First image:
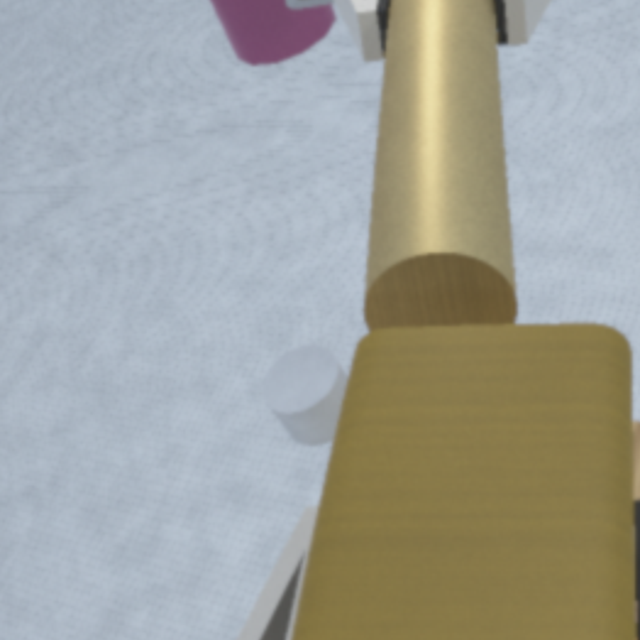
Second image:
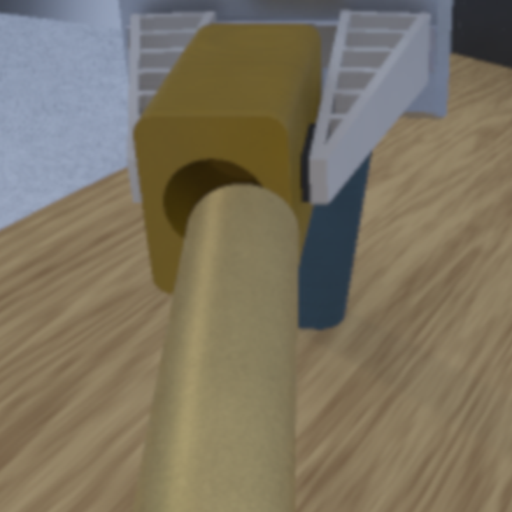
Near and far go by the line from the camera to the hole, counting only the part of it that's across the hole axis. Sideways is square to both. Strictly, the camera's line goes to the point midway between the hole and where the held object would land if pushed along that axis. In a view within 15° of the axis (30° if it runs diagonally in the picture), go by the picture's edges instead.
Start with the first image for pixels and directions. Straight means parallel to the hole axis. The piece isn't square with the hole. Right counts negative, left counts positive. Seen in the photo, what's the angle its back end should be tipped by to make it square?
-7°

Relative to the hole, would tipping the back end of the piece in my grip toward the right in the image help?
Yes

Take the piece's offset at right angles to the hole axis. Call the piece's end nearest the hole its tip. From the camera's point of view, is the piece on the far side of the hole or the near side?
The near side

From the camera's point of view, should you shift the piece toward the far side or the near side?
The far side

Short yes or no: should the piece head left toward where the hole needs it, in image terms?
No

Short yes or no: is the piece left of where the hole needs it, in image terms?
Yes
